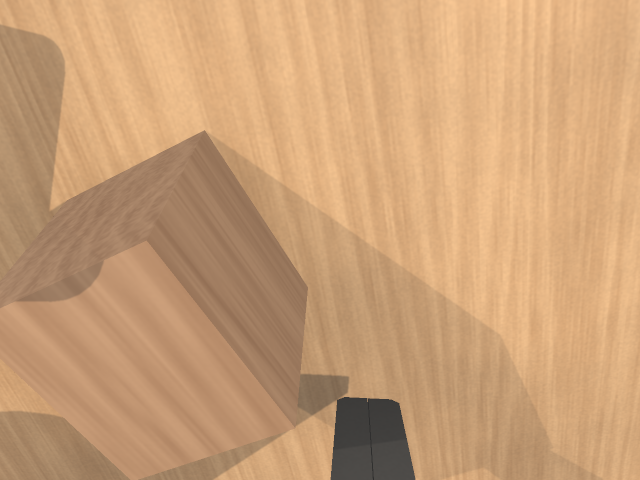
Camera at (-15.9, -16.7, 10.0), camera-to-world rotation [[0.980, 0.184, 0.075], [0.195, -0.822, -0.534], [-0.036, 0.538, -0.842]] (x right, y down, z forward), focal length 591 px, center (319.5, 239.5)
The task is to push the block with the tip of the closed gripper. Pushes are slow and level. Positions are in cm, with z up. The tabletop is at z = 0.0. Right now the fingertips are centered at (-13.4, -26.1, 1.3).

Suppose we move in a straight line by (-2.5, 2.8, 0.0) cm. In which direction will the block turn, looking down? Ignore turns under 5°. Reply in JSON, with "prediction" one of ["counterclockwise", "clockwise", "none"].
{"prediction": "counterclockwise"}
